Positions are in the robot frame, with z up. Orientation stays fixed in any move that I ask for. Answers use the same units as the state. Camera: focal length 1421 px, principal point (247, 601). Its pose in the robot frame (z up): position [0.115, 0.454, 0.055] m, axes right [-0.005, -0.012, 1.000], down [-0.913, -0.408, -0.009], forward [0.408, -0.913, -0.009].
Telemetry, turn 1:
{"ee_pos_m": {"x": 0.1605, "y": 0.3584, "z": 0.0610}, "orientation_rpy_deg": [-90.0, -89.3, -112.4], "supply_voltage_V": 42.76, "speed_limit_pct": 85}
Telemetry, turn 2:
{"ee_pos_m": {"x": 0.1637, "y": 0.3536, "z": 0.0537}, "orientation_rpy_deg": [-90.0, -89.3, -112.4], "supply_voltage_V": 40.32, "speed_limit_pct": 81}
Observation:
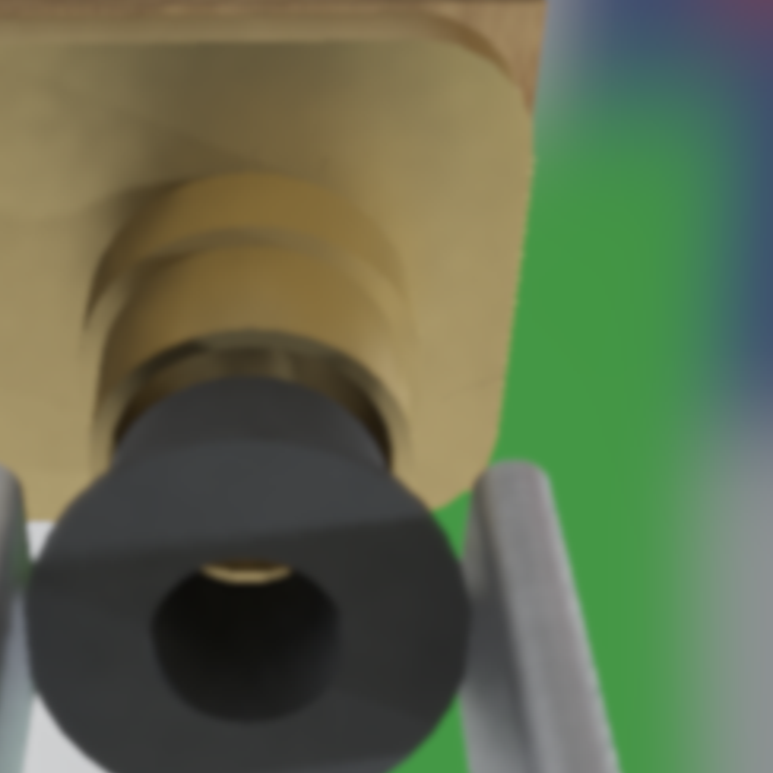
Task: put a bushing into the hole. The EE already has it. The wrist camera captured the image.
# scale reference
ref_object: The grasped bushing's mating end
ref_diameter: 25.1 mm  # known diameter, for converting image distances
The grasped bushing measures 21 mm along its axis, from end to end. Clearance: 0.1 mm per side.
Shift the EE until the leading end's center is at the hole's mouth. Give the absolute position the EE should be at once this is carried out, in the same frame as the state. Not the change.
{"x": 0.1670, "y": 0.3548, "z": 0.0540}
